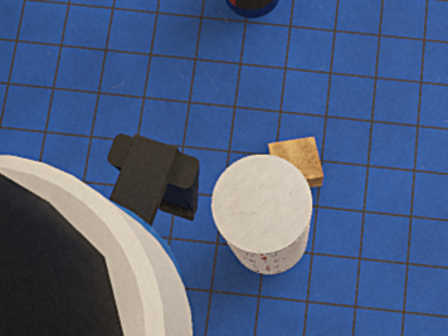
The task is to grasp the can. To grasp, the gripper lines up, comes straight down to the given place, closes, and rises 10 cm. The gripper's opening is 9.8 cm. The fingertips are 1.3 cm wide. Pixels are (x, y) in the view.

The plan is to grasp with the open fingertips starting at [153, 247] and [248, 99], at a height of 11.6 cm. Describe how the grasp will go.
The fingers miss it, and close on air.
